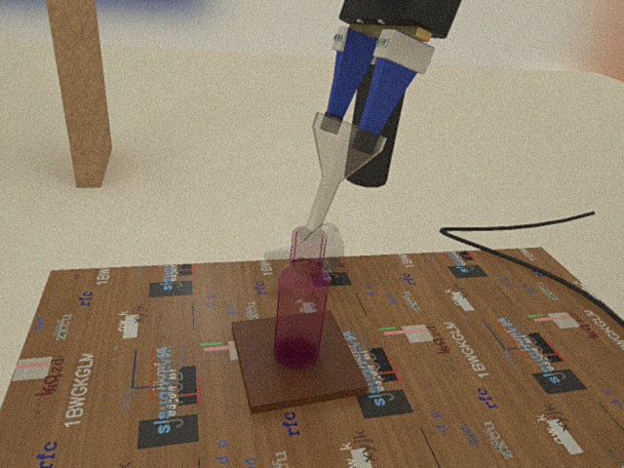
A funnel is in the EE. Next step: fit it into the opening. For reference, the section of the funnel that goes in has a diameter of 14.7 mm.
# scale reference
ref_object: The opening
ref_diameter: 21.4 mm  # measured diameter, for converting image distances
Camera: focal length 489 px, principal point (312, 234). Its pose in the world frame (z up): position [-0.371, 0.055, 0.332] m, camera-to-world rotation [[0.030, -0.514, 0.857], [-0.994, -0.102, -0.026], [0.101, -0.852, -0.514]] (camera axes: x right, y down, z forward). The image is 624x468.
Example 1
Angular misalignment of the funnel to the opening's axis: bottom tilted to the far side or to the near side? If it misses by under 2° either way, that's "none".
Near side
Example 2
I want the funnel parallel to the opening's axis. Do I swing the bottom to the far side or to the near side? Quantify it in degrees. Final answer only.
15° to the far side
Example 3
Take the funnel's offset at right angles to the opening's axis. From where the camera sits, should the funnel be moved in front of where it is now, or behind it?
in front
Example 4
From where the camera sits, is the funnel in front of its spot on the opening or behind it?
behind
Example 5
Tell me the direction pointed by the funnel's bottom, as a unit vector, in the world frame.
[-0.24, 0.24, -0.94]
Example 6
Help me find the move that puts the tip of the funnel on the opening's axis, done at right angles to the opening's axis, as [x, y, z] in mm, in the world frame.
[-3.3, 1.9, 0.0]
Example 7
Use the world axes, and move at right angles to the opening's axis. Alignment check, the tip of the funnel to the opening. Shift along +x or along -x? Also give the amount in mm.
3 mm -x
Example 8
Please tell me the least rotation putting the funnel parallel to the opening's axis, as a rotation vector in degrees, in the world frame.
[-14, -14, 0]
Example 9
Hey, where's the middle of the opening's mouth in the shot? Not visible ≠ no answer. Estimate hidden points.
(309, 234)
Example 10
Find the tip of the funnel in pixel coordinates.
(312, 228)
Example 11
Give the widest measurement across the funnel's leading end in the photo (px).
15
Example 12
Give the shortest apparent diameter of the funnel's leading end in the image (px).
4
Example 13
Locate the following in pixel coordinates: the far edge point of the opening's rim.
(310, 227)
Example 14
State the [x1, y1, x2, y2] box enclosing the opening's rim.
[296, 227, 323, 241]
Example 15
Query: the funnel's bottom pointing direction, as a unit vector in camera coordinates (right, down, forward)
[-0.34, 0.90, 0.27]
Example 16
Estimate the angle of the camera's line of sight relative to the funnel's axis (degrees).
75
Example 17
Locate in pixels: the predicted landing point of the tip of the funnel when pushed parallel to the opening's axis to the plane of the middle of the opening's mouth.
(312, 232)
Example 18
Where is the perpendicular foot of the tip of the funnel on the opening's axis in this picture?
(310, 230)
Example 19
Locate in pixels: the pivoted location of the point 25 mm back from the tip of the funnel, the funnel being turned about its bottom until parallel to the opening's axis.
(316, 200)
